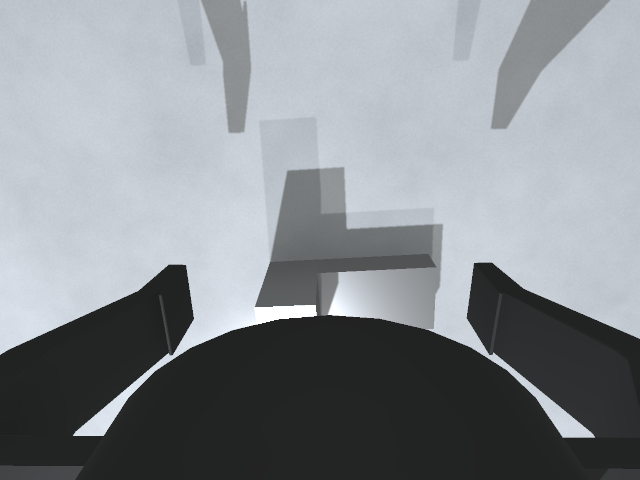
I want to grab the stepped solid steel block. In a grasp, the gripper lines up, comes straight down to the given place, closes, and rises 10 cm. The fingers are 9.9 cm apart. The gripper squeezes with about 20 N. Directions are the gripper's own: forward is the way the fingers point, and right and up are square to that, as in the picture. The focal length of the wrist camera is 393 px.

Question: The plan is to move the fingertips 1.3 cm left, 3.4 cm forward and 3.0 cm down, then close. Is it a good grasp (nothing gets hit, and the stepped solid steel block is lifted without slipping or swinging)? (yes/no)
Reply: yes

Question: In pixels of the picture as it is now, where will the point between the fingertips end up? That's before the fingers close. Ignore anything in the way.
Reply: (300, 314)

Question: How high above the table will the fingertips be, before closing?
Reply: 2.3 cm
